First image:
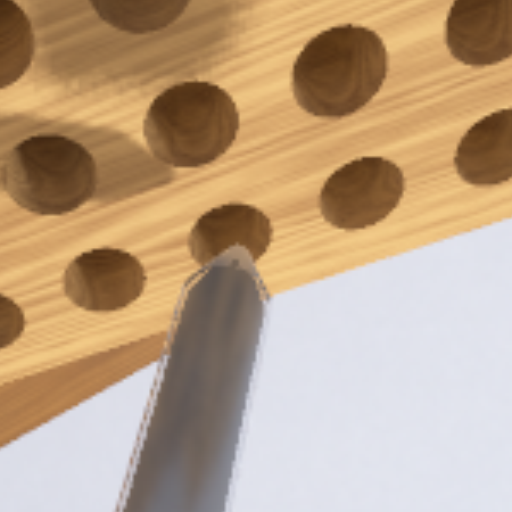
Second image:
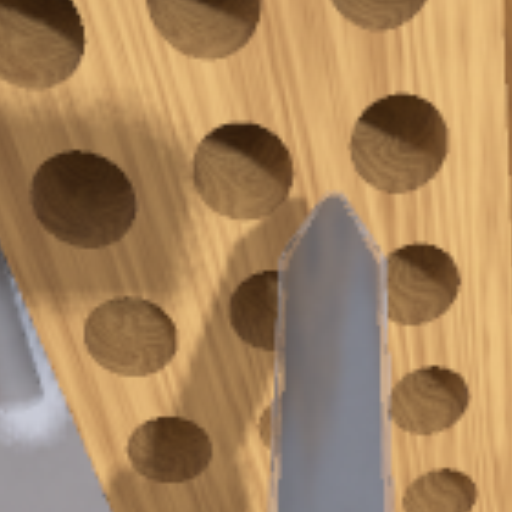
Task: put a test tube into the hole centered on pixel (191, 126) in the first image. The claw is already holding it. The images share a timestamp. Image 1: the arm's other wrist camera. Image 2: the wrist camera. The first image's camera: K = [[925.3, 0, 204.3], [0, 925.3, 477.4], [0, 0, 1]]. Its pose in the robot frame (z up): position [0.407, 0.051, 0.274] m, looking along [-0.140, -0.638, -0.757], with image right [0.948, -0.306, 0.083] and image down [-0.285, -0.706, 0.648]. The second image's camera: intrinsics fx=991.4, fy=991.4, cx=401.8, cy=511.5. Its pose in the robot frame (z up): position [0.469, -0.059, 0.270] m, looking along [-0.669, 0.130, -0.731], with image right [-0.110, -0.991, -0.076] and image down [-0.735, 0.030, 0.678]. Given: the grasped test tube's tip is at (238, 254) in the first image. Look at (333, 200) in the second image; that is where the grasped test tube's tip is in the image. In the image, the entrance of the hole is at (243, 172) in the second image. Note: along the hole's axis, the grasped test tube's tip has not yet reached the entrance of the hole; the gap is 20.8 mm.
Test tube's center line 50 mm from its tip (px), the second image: (331, 462)
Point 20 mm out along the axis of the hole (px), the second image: (248, 222)
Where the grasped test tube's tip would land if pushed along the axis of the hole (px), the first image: (219, 183)
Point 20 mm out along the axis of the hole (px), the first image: (208, 194)
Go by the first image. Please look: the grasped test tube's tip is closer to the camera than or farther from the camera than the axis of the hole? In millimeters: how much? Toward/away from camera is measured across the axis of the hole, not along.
Farther, 13.8 mm
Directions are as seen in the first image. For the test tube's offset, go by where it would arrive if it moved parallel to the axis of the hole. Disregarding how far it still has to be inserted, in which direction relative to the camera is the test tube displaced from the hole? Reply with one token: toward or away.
away
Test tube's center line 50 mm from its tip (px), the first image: (187, 458)
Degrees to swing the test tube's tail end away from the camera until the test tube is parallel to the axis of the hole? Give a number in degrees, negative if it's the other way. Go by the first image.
+8.5
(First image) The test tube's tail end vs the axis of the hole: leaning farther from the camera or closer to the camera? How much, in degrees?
Closer, 8.5°
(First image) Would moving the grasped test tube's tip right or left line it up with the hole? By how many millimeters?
Left, 2.3 mm
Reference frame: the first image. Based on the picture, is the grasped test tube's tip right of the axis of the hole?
Yes
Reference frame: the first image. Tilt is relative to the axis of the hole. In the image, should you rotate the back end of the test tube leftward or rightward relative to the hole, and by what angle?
Rightward, 17.2°
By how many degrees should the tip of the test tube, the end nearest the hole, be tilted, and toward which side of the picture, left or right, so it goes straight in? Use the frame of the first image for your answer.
17.2° to the left
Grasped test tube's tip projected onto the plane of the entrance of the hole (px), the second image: (320, 150)
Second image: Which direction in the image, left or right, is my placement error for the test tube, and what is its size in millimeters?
Right, 13.9 mm
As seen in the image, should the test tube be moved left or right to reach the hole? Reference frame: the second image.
Left
